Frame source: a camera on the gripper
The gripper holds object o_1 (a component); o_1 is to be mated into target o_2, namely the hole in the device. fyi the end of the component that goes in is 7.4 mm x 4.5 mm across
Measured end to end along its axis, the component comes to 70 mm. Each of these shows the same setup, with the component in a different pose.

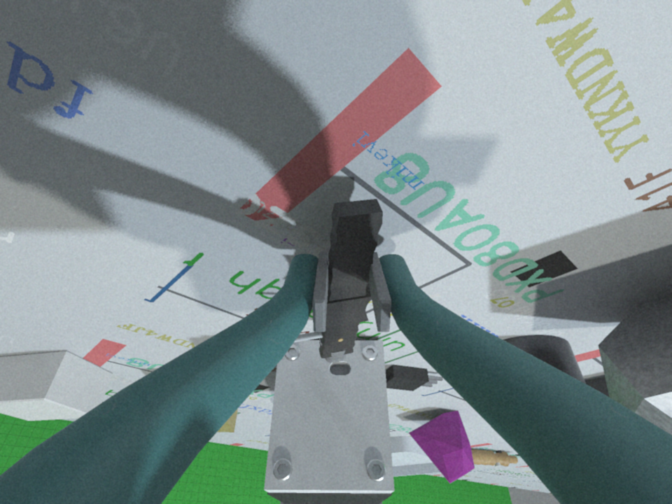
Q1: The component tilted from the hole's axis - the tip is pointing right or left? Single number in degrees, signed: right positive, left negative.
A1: -4
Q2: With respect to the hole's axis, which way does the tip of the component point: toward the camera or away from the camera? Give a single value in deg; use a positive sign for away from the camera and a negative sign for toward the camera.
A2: -4
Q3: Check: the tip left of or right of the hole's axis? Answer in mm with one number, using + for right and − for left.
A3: -1.8
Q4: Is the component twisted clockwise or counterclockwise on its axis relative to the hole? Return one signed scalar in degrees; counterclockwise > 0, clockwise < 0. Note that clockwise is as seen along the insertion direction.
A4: 13
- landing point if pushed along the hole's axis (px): [335, 370]

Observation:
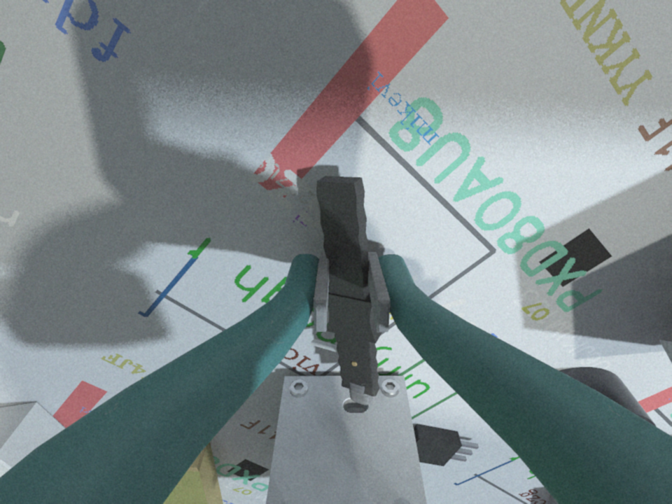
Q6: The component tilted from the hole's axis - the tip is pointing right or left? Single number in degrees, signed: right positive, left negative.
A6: 5
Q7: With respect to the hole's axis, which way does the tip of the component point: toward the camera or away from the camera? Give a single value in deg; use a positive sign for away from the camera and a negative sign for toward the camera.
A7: -5
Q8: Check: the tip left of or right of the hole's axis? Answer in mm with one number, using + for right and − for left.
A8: 1.8
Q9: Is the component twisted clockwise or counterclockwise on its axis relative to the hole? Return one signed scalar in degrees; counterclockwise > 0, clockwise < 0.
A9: -26
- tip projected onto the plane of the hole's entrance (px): [361, 407]

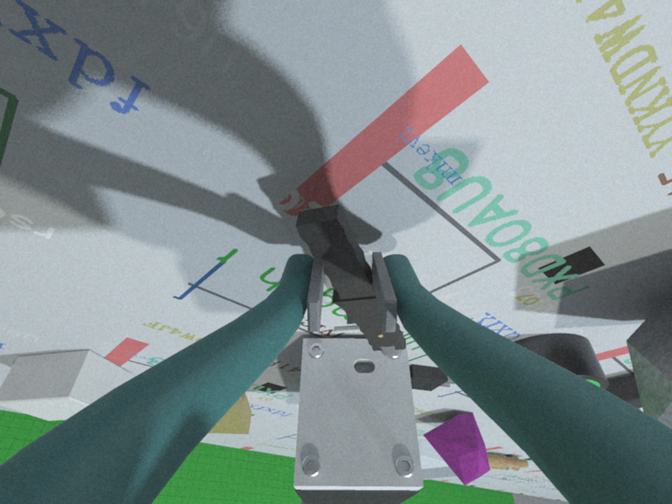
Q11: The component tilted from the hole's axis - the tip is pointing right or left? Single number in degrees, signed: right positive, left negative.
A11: 19
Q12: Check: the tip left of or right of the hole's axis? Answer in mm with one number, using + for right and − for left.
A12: 8.5
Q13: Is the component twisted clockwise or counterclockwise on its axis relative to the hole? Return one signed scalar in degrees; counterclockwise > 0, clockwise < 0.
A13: -5
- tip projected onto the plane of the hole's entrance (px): [387, 368]

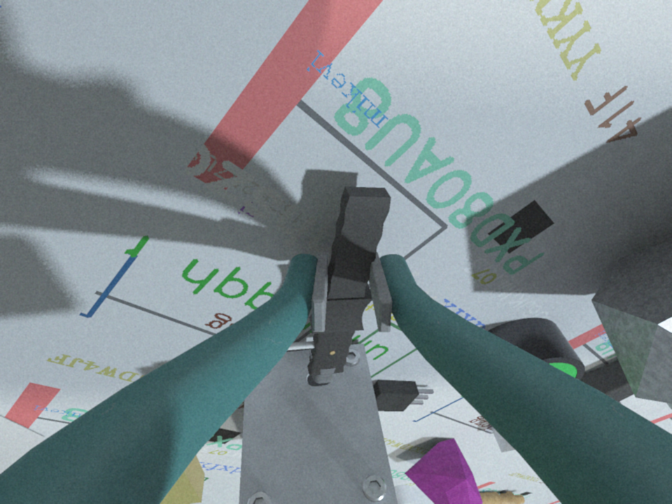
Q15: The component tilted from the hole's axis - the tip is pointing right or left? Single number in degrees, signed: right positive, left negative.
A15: -9
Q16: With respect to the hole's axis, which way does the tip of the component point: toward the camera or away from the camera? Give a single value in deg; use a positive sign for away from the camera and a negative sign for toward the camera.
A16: -4
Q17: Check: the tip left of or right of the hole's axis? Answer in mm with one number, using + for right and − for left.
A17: 1.5
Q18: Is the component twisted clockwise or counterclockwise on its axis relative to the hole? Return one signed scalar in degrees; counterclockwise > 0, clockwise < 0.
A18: 5
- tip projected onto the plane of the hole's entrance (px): [323, 378]

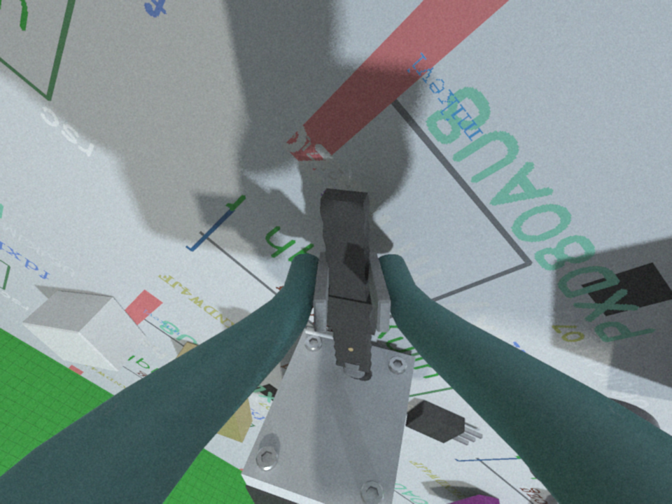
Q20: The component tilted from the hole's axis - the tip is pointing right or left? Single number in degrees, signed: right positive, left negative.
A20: 4
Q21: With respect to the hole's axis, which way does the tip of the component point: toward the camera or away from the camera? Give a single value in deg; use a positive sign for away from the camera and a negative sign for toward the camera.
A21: -1
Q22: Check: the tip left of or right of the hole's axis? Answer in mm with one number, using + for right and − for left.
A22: -2.0
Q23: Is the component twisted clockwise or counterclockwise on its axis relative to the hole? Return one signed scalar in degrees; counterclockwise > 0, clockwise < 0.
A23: 0
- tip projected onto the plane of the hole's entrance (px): [354, 372]

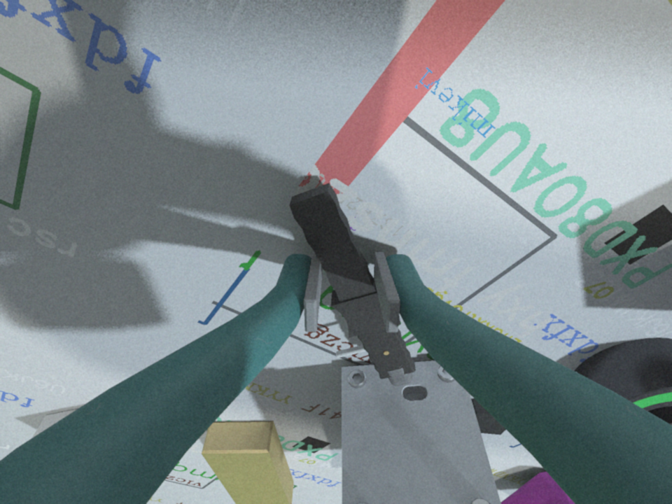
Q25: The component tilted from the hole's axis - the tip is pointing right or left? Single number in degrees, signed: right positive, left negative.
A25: 16
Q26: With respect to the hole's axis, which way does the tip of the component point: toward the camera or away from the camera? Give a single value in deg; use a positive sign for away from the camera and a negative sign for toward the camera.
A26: -3
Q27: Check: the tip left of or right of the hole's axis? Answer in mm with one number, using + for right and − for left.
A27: -4.1
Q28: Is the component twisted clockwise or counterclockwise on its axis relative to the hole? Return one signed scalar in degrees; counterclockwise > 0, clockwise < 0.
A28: 0
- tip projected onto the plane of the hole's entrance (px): [402, 390]

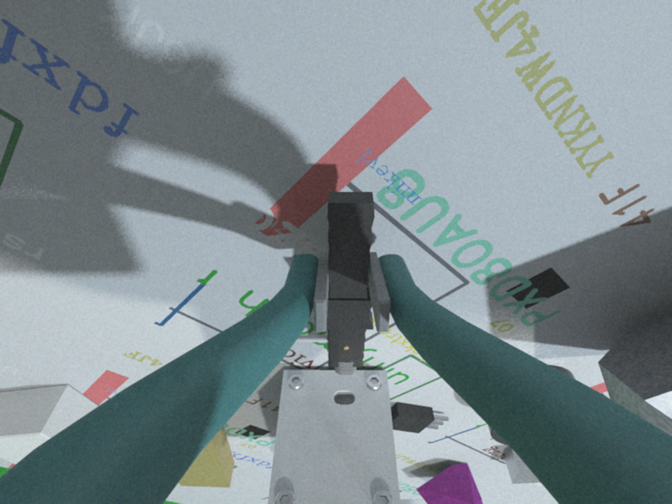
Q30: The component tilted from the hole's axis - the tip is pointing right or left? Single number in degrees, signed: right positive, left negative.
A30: 0
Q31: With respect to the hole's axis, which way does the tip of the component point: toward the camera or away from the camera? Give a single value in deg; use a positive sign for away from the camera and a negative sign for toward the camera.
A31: 0
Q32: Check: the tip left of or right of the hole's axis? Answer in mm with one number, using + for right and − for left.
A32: 0.0
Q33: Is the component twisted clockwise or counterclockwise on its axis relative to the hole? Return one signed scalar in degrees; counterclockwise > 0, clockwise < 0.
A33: 0
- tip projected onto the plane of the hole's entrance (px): [344, 397]

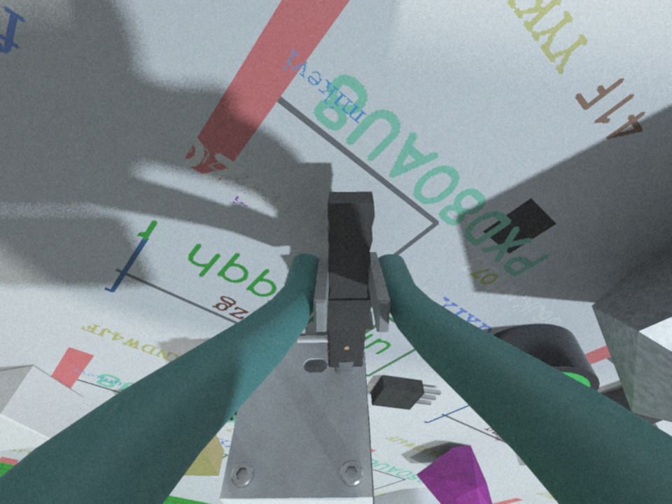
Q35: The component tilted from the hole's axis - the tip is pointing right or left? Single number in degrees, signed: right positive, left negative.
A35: -3
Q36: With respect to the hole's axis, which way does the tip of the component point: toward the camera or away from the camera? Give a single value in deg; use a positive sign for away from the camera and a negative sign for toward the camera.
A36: 1
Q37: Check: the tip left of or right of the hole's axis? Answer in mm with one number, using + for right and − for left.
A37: 10.0
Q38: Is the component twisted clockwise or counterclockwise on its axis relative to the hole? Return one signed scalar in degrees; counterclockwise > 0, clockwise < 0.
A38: 2
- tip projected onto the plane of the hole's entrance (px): [345, 369]
